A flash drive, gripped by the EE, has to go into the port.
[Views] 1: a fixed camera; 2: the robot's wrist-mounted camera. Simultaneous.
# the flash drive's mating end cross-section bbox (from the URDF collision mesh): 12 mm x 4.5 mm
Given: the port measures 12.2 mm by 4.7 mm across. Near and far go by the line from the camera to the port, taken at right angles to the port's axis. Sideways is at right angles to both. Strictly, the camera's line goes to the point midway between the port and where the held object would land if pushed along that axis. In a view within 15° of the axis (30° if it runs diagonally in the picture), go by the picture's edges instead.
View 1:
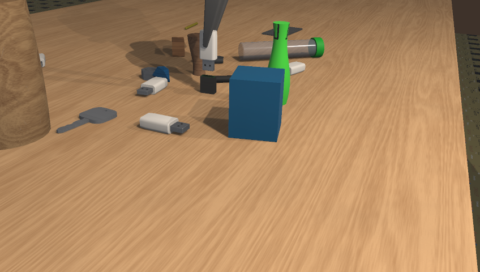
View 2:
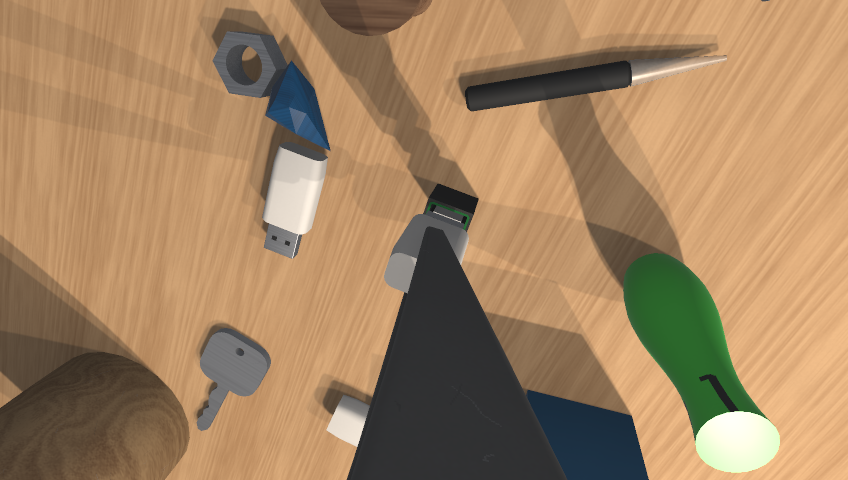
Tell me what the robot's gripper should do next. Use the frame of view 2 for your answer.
It's lined up and straight, so guide it straight in.
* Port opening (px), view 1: (208, 76)
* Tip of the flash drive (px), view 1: (208, 70)
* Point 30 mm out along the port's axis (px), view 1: (208, 47)
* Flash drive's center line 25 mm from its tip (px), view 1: (208, 46)
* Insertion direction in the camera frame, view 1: [-0.03, 0.91, 0.40]
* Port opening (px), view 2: (447, 216)
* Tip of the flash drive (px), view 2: (444, 223)
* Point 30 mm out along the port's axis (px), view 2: (430, 251)
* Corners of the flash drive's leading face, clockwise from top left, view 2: (428, 209), (464, 223), (459, 236), (423, 222)
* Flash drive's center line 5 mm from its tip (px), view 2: (441, 228)
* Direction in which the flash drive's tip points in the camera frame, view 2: [0.18, -0.36, 0.91]
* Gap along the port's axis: 6.4 mm
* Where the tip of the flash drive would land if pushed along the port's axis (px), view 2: (447, 216)
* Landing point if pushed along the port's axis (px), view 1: (208, 76)
